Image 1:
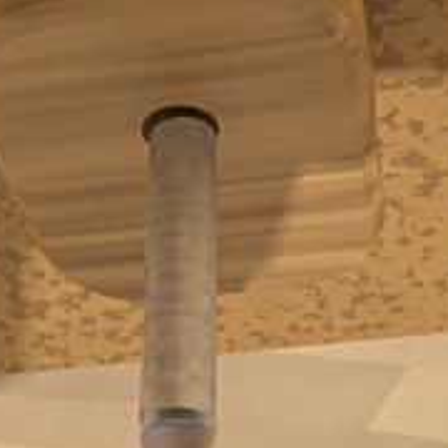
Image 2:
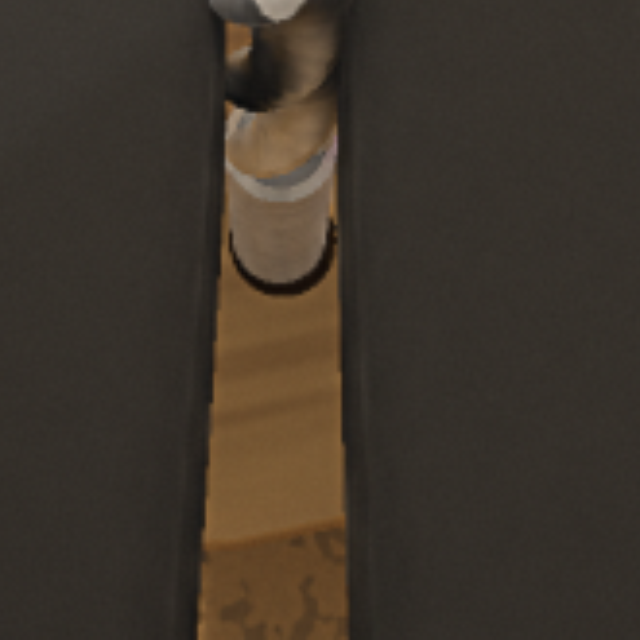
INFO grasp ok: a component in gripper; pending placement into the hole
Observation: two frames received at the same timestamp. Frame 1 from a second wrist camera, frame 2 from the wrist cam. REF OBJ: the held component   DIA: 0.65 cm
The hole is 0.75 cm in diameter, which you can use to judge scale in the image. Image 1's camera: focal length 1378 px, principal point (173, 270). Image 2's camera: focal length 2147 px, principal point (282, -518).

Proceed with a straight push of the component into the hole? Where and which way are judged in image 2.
Yes. It's lined up and straight, so slide it straight in.
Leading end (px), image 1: (183, 134)
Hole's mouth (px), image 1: (180, 130)
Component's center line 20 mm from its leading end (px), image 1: (180, 310)
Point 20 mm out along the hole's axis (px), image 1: (177, 306)
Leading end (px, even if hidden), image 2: (279, 234)
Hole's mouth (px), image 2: (282, 240)
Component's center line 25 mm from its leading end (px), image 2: (280, 164)
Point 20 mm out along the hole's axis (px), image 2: (284, 186)
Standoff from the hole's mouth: 0.2 mm
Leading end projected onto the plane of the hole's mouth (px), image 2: (279, 235)
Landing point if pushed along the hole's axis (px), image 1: (183, 132)
